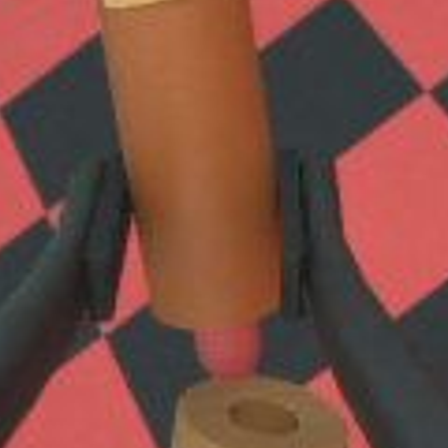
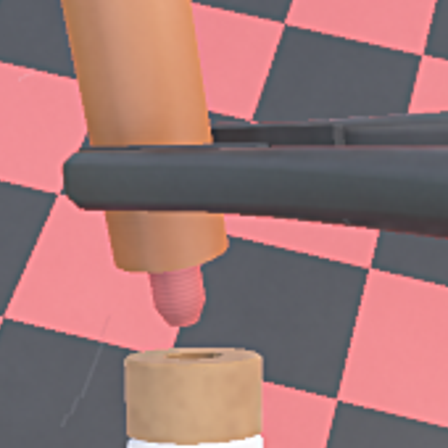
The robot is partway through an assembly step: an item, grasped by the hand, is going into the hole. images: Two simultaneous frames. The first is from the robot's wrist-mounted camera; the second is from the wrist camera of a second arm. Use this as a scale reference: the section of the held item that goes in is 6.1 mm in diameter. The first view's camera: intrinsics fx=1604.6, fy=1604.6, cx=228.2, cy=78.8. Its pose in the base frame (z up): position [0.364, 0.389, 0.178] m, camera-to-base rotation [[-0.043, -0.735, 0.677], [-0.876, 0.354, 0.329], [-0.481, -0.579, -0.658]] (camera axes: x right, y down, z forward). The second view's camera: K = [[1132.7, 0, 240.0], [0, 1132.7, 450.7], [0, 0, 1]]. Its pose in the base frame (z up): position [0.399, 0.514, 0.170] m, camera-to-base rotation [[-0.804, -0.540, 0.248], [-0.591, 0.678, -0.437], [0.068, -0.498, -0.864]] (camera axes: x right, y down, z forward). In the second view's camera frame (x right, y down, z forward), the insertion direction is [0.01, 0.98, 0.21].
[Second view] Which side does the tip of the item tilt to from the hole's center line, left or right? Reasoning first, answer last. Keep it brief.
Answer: Tip at (183, 321)
30 mm back along its center line: (136, 59)
If it were straight, that would be at (176, 56)
The difference has a component of 38.5 px left
At about 9.11 px/mm, that's 38.5 / 9.11 = 4.2 mm
Its rear end leans asin(4.2 / 30) = 8° that way, so its tip points right
Answer: right
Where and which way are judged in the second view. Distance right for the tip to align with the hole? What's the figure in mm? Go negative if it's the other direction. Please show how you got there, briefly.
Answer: Tip at (183, 321), hole at (193, 355)
Gap along the axis ≈ 4.6 mm
Pushed straight in, it lands at (184, 359)
Its miss has a component of 9.0 px left
Scale that way ≈ 8.25 px/mm
Offset = 9.0 / 8.25 = 1.1 mm
Answer: 1.1
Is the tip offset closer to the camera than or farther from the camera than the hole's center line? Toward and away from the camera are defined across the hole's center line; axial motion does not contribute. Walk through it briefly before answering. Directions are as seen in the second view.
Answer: The second view: tip at (183, 321), hole at (193, 355)
The first view: tip at (233, 374), hole at (263, 415)
Let g be the gap along the axis, d the offset away from the second view's camera, and s the offset to the right in the second view
s ≈ -1.1 mm
In the second view it looks 4.0 mm out along the axis: 0.99 g + 0.13 d = 4.0
In the first view it looks -3.5 mm across the axis (right is positive): 0.76 d + 0.65 s = -3.5
Solving: g = 4.5 mm, d = -3.7 mm
Answer: closer
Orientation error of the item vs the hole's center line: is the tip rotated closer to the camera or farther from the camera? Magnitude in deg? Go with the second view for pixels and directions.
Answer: farther, 15°
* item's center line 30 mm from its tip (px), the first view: (185, 79)
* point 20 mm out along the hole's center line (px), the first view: (297, 226)
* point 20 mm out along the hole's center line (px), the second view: (189, 188)
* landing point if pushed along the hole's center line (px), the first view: (226, 417)
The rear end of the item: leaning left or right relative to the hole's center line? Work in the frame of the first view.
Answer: left
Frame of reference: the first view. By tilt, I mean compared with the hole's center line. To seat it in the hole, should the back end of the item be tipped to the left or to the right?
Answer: right
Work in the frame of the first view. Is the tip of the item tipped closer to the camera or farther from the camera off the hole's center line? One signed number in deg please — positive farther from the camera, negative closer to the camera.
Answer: 3
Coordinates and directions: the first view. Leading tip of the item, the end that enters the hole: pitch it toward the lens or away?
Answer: Toward the lens
